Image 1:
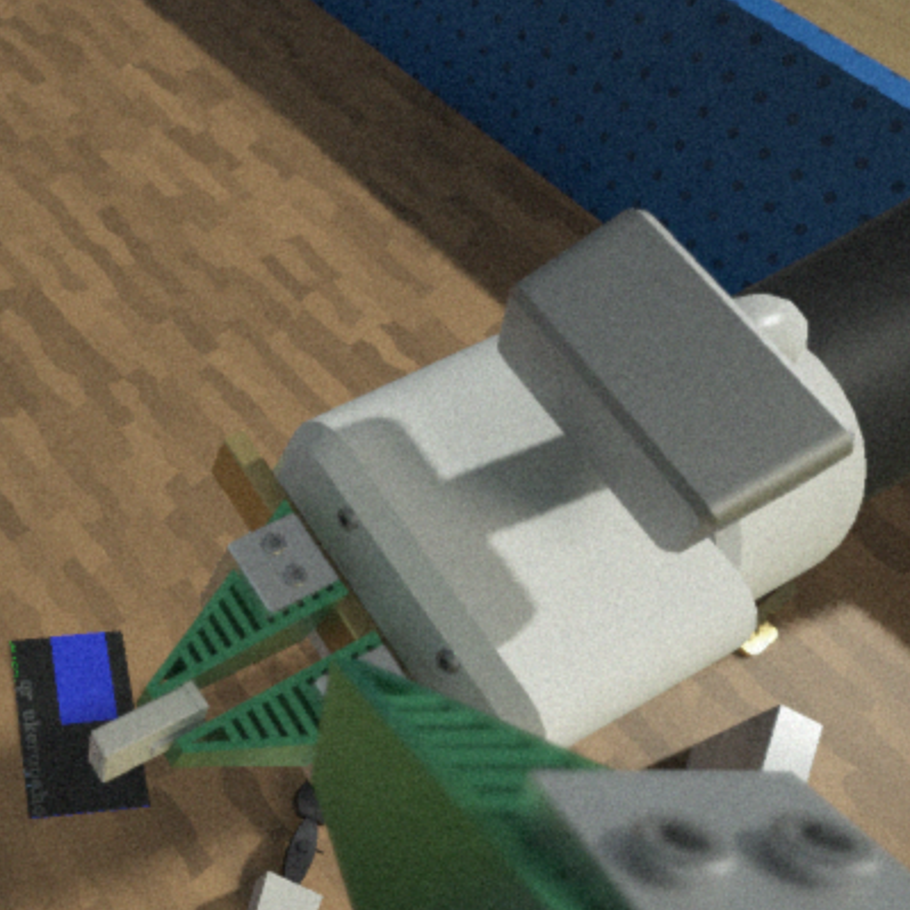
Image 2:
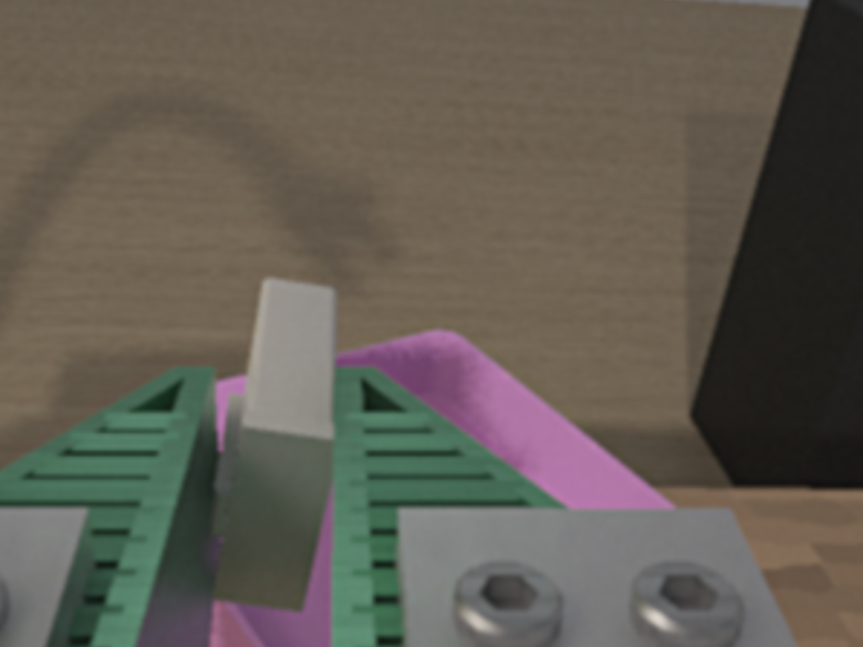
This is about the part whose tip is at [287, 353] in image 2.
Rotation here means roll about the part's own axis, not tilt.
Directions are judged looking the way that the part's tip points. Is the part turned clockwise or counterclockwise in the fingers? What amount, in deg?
10° clockwise

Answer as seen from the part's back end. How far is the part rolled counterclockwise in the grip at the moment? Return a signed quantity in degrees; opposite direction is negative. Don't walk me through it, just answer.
-10

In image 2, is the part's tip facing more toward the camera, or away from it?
Away

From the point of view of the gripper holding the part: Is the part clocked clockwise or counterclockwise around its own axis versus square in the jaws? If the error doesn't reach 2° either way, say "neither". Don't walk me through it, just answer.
Clockwise
